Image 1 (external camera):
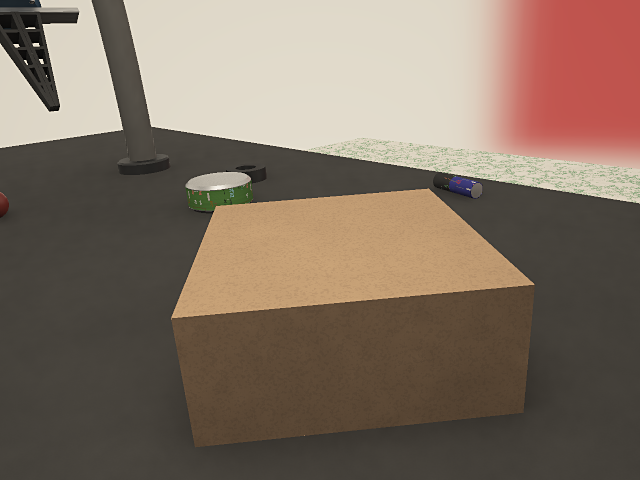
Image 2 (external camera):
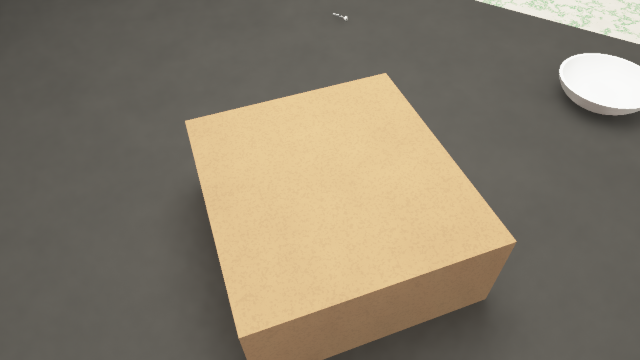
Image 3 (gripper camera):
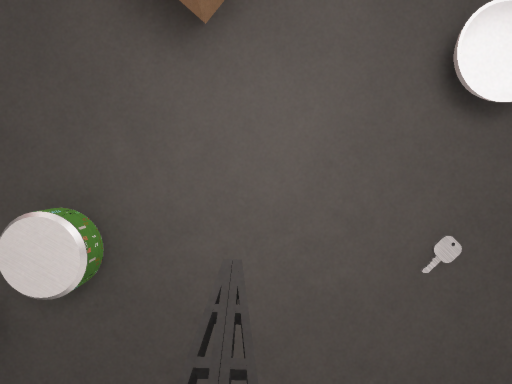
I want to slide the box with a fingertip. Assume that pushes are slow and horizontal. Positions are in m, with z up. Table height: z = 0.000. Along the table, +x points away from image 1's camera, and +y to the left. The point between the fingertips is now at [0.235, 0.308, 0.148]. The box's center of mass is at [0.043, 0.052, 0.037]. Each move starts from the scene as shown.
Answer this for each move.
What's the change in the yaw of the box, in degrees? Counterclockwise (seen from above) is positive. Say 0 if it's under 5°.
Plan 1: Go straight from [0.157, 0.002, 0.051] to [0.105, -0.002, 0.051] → -10
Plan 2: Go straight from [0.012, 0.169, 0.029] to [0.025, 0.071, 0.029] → 8
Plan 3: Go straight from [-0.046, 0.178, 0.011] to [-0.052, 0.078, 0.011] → 20
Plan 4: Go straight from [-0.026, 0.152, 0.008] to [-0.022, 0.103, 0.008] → 10
